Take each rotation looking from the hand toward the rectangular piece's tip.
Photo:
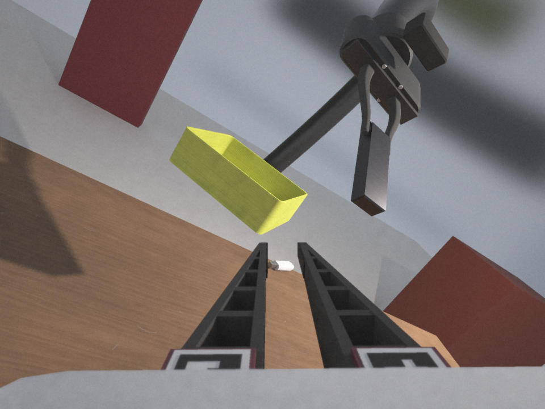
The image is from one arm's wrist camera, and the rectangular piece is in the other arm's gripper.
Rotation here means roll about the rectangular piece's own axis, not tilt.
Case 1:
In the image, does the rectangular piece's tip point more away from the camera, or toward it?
Toward
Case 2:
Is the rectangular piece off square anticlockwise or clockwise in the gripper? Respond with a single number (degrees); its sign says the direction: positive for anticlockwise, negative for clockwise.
-5
